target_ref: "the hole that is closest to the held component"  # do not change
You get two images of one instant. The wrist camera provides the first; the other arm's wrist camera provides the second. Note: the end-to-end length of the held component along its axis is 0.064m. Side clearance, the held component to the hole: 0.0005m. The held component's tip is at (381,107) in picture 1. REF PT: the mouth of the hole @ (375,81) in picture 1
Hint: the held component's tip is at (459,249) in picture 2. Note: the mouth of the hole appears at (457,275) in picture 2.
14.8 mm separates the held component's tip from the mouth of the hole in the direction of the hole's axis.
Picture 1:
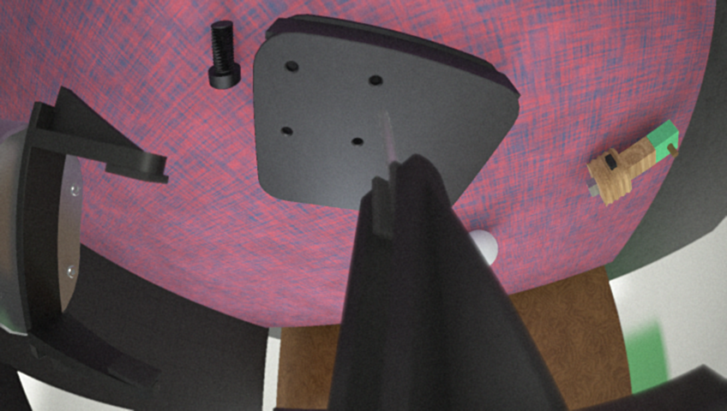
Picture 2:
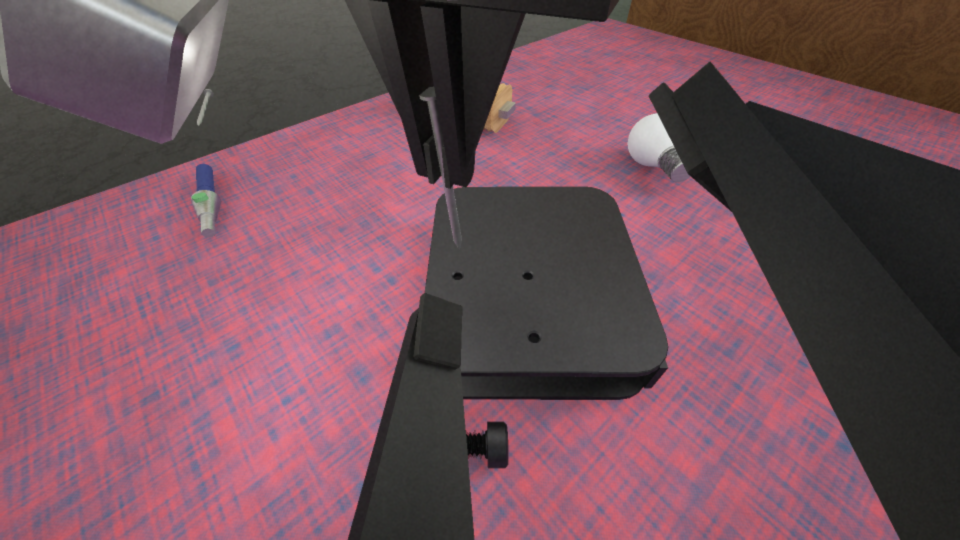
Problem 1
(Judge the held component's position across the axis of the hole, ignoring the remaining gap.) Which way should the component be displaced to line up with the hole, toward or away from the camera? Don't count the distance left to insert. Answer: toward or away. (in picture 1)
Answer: toward

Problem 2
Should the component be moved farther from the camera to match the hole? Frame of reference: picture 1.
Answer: No

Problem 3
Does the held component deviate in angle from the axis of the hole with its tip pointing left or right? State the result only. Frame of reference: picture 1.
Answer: Left

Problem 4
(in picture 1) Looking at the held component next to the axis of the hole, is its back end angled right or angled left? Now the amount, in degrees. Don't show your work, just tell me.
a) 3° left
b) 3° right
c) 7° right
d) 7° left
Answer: b

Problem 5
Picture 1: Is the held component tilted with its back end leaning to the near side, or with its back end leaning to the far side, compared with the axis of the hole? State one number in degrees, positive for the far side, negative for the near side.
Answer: -4

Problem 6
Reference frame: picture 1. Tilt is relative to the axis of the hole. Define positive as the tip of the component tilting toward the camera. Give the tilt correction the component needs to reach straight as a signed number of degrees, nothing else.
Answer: 4
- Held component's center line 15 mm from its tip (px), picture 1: (386,132)
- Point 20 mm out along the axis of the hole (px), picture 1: (377,111)
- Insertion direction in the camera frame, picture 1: [0.00, -0.81, 0.59]
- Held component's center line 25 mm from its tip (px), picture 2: (450,200)
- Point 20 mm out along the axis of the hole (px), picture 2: (455,243)
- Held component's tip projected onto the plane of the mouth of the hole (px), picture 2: (461,272)
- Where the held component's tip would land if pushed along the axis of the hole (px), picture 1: (379,85)

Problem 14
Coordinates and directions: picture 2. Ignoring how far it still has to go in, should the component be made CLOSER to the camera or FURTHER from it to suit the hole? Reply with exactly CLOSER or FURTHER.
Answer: CLOSER

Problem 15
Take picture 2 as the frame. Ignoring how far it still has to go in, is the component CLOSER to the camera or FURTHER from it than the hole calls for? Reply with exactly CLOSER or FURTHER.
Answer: FURTHER
